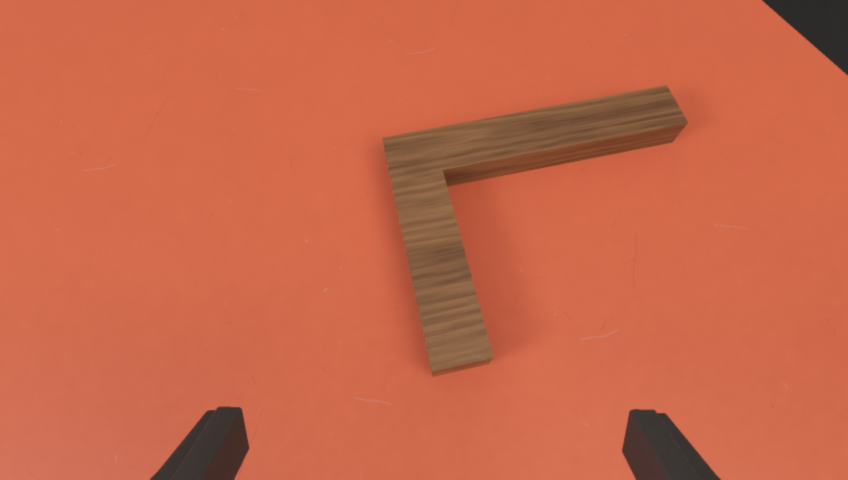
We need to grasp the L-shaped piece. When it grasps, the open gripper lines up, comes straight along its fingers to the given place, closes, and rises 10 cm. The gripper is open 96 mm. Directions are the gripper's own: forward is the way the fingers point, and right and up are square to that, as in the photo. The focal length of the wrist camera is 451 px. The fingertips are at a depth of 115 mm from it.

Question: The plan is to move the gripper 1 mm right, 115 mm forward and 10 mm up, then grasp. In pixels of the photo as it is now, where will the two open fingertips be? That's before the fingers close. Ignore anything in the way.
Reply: [336, 236] and [535, 235]

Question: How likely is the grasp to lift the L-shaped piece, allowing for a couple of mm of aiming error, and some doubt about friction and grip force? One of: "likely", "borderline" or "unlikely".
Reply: borderline

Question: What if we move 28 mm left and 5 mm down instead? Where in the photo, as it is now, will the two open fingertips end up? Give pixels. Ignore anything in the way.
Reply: [144, 441] and [513, 443]

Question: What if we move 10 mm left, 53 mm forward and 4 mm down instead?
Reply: [277, 328] and [538, 329]

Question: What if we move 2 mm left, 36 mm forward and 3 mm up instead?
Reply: [282, 340] and [576, 341]

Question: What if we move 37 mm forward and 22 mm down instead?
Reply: [296, 399] and [572, 400]
